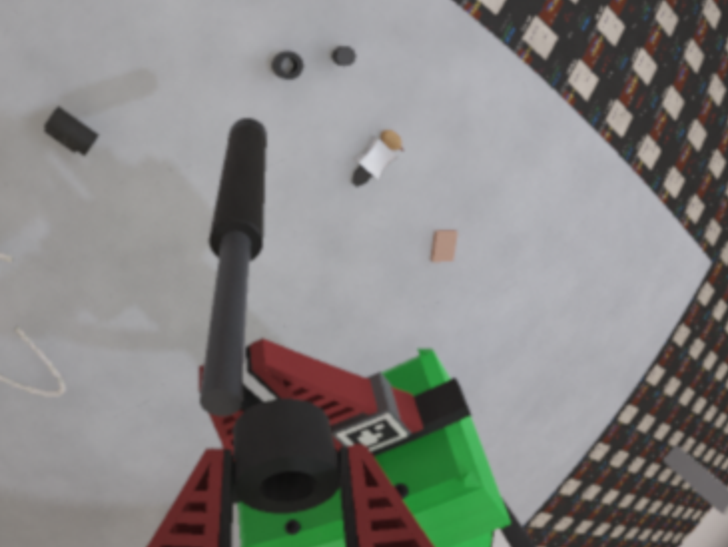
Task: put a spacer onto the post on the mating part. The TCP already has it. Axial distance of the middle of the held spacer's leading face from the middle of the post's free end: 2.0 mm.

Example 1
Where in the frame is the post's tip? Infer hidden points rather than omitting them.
(220, 403)

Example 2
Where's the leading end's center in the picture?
(281, 429)

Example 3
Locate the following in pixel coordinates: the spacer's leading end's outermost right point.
(329, 427)

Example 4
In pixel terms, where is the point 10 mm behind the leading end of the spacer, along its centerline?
(285, 466)

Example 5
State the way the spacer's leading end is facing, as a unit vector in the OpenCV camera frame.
[-0.10, -0.44, 0.89]

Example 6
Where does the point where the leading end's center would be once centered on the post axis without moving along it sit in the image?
(219, 410)

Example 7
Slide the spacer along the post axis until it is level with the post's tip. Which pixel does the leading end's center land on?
(281, 422)

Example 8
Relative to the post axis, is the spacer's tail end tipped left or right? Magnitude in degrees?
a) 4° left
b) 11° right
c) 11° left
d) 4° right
d

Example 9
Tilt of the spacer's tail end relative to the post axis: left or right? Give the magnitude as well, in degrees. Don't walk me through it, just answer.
4° right

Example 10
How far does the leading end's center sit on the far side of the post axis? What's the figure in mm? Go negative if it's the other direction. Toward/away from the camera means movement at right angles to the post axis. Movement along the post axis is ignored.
6

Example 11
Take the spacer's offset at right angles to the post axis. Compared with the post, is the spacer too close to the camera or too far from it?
Too far

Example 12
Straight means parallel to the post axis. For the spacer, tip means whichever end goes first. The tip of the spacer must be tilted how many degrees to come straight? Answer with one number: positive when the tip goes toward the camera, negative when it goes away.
+3°

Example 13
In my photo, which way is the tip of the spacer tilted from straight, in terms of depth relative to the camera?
Away from the camera
